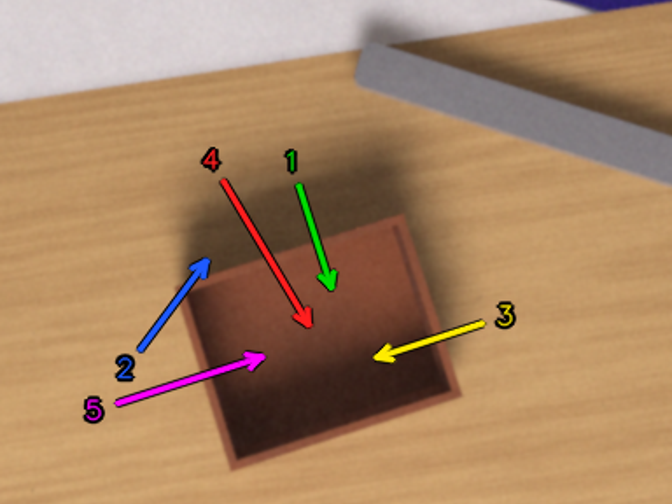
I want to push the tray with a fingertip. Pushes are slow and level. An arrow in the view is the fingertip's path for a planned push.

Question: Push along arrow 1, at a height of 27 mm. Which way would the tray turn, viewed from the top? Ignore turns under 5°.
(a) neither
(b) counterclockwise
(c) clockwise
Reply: c

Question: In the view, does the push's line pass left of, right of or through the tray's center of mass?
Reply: Right of it

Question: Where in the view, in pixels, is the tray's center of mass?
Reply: (316, 337)

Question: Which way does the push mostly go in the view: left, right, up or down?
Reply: down

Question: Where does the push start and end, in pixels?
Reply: From (298, 185) to (331, 287)
